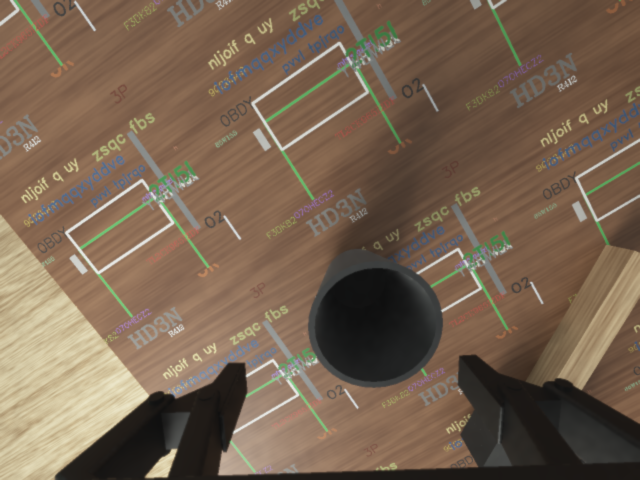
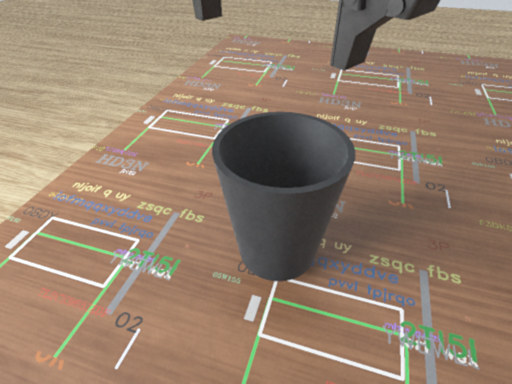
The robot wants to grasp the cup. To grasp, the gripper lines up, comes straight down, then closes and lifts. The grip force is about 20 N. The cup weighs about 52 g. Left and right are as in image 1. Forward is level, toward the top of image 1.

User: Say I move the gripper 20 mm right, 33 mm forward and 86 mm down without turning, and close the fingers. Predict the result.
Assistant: It slips out as the fingers close.

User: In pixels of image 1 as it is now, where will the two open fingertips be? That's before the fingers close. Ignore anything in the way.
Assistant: (307, 245) and (433, 241)

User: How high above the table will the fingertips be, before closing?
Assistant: 42 mm

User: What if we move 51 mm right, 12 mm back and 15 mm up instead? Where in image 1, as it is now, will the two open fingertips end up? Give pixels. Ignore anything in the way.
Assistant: (389, 436) and (625, 429)

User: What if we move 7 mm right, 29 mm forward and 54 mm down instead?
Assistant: (279, 265) and (430, 260)
